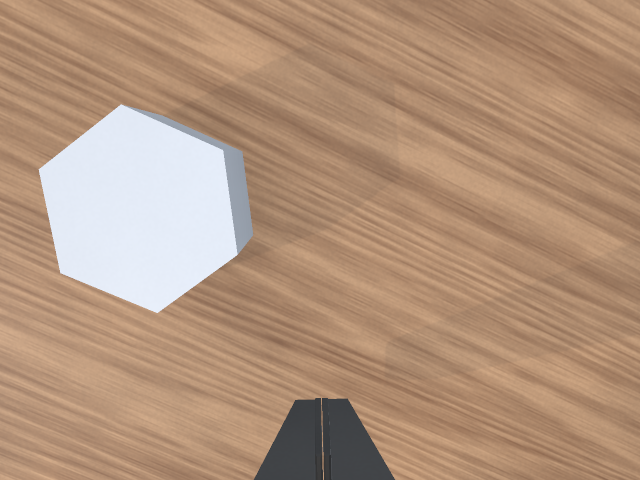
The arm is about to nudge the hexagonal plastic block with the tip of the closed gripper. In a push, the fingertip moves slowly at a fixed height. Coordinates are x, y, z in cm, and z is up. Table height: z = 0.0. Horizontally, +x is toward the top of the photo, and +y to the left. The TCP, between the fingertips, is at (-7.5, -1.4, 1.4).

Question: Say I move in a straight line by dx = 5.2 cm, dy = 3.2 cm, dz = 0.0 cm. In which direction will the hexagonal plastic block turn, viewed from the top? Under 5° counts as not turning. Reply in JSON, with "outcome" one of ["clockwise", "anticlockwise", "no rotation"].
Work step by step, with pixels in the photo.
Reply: The push goes from (321, 417) to (172, 196).
In the photo, it goes mostly up.
The center of mass is at (159, 206).
The push's line passes right of the center of mass.
Pushing up, right of the center of mass, turns it counterclockwise.
Answer: {"outcome": "anticlockwise"}

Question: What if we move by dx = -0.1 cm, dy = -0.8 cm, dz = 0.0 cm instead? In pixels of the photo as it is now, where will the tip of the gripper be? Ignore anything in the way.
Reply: (357, 419)

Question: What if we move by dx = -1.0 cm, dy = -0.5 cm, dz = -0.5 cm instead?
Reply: (342, 442)

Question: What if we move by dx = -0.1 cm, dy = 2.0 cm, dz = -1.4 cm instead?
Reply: (247, 392)
